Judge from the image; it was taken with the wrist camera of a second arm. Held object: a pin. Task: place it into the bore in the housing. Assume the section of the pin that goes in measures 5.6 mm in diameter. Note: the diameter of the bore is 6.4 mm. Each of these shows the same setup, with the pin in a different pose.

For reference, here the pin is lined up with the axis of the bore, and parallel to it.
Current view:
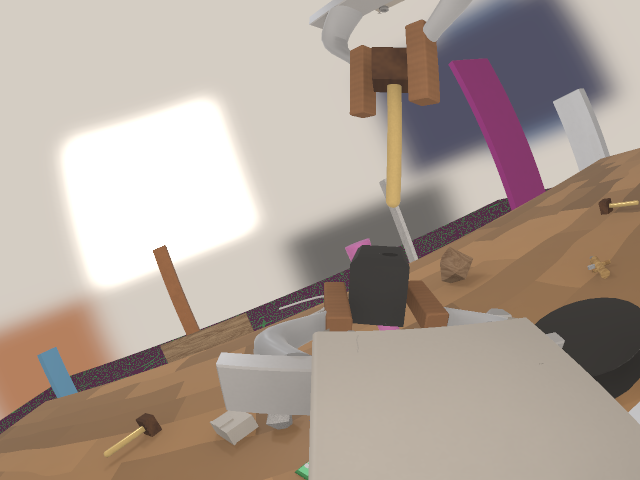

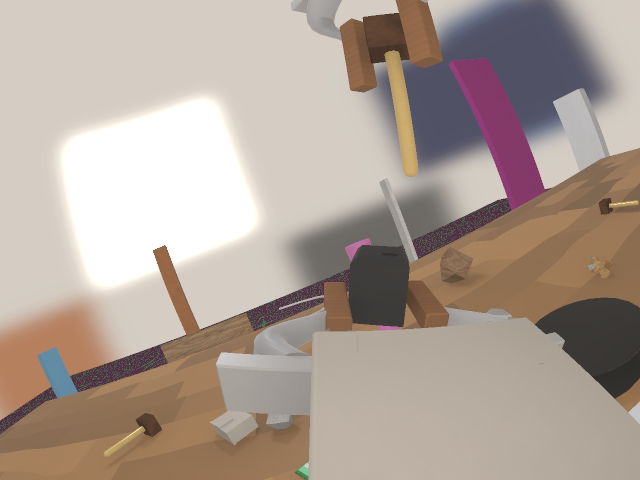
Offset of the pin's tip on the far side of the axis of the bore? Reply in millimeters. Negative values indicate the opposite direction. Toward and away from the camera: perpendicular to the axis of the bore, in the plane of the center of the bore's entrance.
-5
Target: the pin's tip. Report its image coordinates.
[411, 177]

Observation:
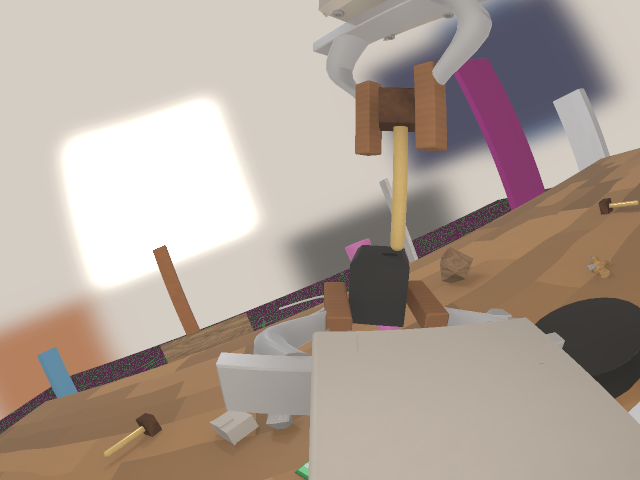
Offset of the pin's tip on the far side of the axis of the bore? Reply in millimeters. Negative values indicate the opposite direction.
1
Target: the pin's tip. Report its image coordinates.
[396, 250]

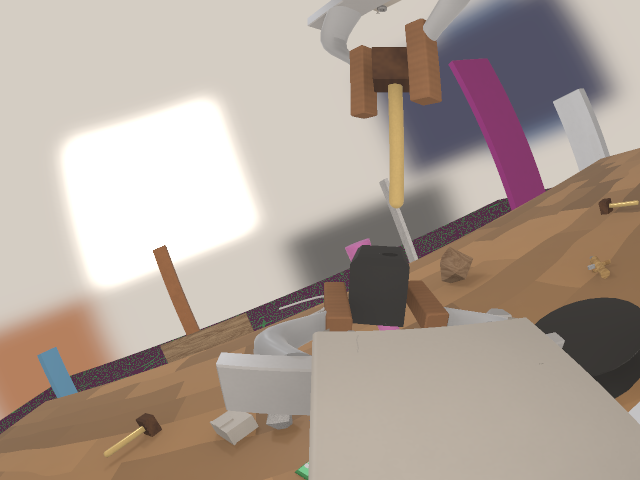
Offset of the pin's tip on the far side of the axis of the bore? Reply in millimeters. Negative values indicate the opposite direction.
-1
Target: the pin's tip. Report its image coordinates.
[396, 208]

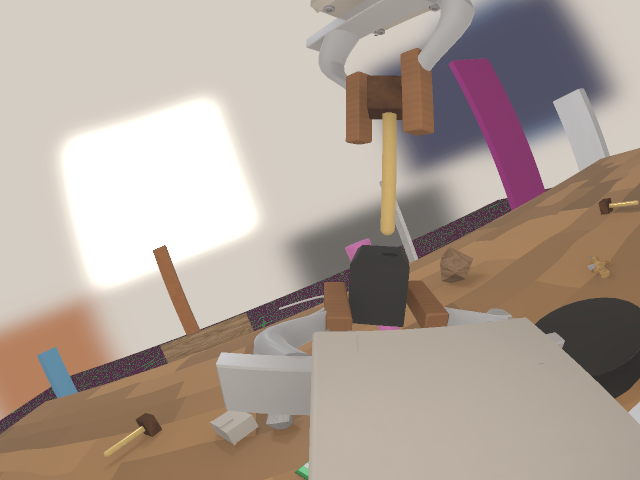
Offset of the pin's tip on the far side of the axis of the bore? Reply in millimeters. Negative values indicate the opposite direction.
2
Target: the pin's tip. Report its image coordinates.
[387, 235]

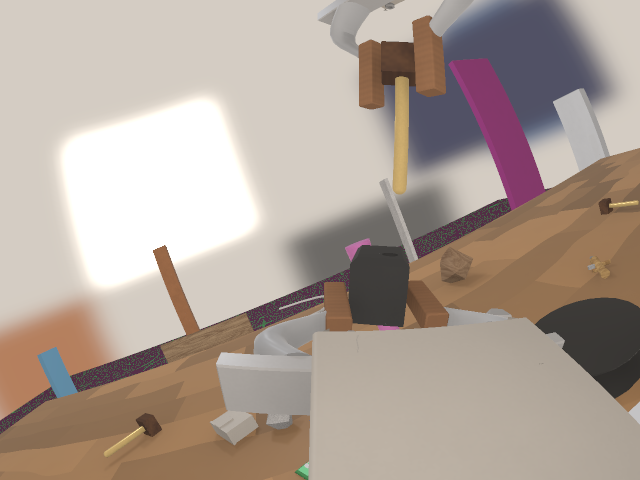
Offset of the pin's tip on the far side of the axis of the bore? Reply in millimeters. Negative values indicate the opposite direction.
4
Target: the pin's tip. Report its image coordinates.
[399, 194]

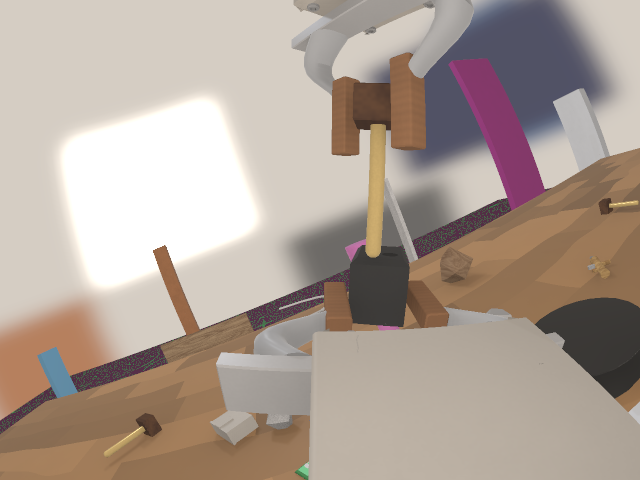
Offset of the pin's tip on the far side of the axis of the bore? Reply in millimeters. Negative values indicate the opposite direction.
-8
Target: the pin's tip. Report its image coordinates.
[372, 257]

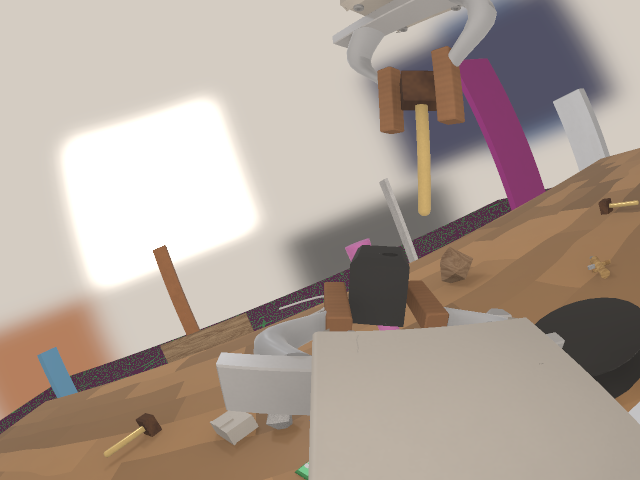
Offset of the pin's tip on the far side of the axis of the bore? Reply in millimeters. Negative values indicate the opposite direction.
15
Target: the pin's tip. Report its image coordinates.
[424, 216]
